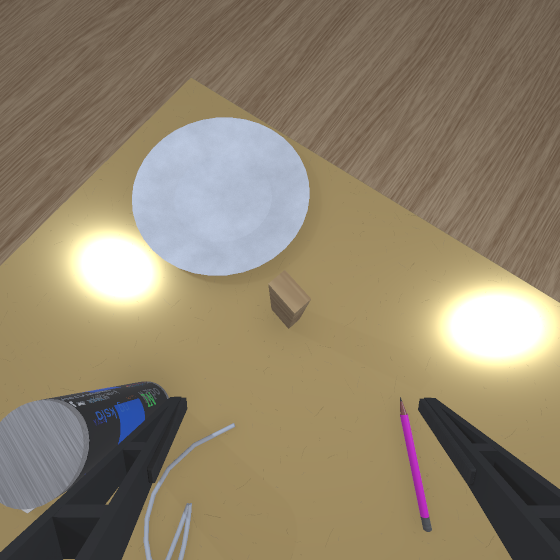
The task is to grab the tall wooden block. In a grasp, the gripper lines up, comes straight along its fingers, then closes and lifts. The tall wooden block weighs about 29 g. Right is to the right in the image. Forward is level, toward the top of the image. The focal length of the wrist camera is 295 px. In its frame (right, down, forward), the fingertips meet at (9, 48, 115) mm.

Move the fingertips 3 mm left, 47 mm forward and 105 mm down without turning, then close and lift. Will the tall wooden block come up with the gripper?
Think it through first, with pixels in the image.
Open fingertips: (228, 316) and (344, 317)
Their height above the table: 84 mm
Way in: clear.
The fingers overlap it by 6 mm from their tips.
They only catch its edge, so the first finger pushes it aside.
Answer: No.
